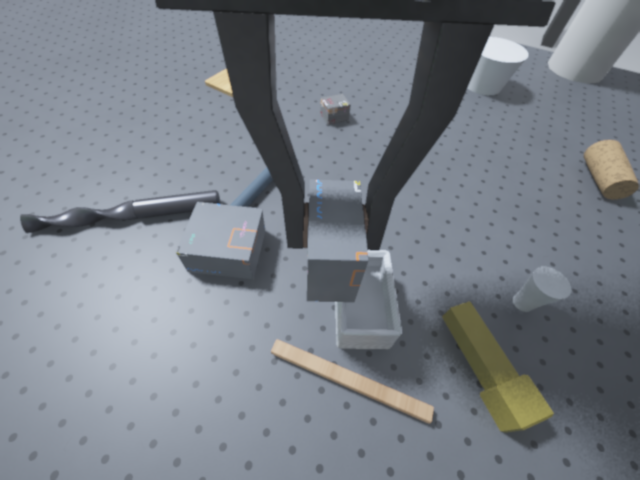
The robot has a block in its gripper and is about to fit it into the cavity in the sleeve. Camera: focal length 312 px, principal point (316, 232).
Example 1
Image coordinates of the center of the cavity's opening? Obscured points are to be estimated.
(367, 288)
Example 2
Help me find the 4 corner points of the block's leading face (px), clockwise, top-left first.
(308, 230), (349, 231), (354, 302), (306, 301)
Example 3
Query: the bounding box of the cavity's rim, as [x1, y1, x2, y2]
[343, 254, 395, 328]
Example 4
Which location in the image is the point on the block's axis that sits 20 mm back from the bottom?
(332, 240)
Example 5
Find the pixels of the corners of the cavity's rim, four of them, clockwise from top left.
(343, 254), (384, 255), (395, 328), (347, 327)
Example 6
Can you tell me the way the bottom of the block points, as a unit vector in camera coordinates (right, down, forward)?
[-0.04, 0.59, 0.81]
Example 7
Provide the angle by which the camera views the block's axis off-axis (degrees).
31
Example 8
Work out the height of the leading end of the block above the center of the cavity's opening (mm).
13.0
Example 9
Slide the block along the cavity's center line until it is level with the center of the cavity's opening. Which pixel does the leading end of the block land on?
(327, 276)
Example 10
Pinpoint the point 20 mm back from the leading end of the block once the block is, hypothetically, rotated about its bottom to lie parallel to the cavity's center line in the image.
(332, 240)
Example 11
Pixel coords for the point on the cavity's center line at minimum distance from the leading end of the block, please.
(372, 276)
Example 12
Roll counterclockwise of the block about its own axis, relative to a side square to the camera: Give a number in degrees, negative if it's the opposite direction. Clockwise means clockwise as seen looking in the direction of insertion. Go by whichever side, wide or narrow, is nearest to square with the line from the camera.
8
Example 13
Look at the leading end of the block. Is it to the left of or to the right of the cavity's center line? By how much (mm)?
21.7 mm left
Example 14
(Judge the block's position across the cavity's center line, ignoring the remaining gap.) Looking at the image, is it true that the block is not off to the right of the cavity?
Yes
